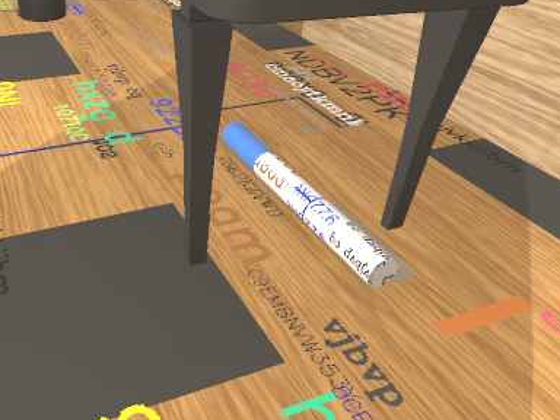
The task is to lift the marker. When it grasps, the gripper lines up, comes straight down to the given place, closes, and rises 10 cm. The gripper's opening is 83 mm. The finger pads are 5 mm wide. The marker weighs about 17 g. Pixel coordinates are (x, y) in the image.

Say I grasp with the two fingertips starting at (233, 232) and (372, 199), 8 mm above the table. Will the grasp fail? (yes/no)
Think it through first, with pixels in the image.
Way in: clear.
The fingers overlap it by 8 mm from their tips.
Width at the pads: 16 mm
Once gripped, the pads press on it about 5° from head-on.
Weight: about 17 g
Center of mass: (294, 190), 21 mm horizontally from the middle of where it's gripped
The pads can hold that.
Answer: no
